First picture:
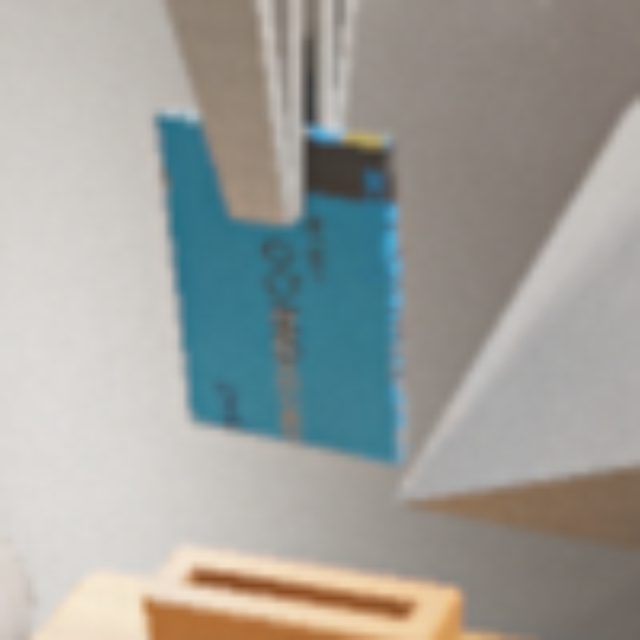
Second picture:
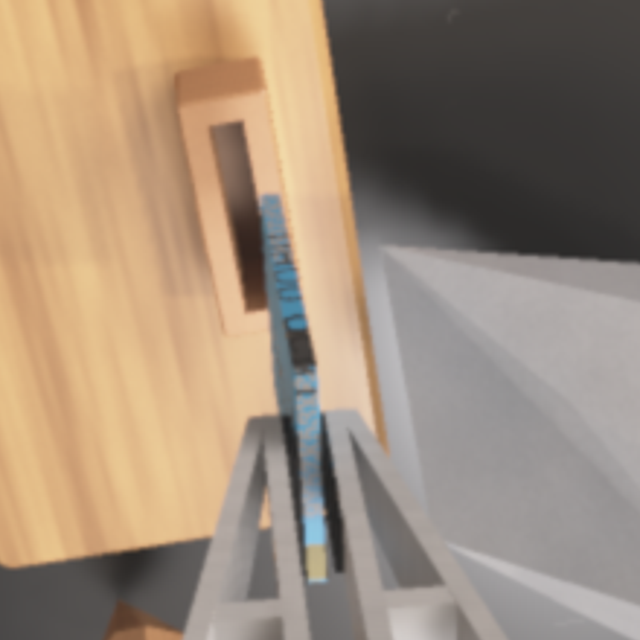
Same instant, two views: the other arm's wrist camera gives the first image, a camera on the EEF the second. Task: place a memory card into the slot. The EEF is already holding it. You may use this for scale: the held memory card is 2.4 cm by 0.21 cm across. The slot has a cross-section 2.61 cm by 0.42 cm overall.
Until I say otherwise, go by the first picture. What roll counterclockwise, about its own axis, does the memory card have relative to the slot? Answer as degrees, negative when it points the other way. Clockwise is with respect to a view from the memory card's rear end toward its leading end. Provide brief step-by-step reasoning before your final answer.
Across its leading end, its midline runs from x=194, y=419 to x=402, y=462
Matched to the slot, that would run from x=188, y=425 to x=407, y=456
So it's rolled about 6° clockwise
Answer: -6

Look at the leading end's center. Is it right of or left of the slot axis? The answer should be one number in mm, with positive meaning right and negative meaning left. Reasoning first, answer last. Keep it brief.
Leading end at x=296, y=440, slot at x=298, y=592
Gap along the axis ≈ 16.6 mm
Pushed straight in, it lands at x=309, y=579
Its miss has a component of 11.9 px right
Scale that way ≈ 9.44 px/mm
Offset = 11.9 / 9.44 = 1.3 mm
Answer: 1.3

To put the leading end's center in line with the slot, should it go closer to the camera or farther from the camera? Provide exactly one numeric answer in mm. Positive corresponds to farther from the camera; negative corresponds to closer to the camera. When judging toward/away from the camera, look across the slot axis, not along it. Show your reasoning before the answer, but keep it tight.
The first picture: leading end at x=296, y=440, slot at x=298, y=592
The second picture: leading end at x=276, y=290, slot at x=244, y=220
Let g be the gap along the axis, d the offset away from the first picture's camera, and s the offset to the right in the first picture
s ≈ 1.3 mm
In the first picture it looks 15.2 mm out along the axis: 0.84 g + 0.54 d = 15.2
In the second picture it looks 2.6 mm across the axis (right is positive): 0.87 d + 0.49 s = 2.6
Solving: g = 16.6 mm, d = 2.3 mm
Answer: -2.3

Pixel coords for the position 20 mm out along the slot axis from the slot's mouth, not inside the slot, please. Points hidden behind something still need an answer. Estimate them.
x=282, y=422

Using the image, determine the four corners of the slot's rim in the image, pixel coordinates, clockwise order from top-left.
x=194, y=563, x=421, y=600, x=407, y=622, x=177, y=584

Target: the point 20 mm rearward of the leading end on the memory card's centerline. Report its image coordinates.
x=281, y=251

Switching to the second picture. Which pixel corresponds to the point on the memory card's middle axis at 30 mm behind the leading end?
x=308, y=465

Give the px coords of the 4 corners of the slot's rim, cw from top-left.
x=207, y=126, x=243, y=119, x=278, y=308, x=245, y=313

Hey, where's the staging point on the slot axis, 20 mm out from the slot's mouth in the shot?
x=254, y=309

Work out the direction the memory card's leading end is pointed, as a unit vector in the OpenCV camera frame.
[-0.04, -0.45, 0.89]

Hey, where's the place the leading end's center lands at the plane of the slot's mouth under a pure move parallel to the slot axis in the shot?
x=266, y=217
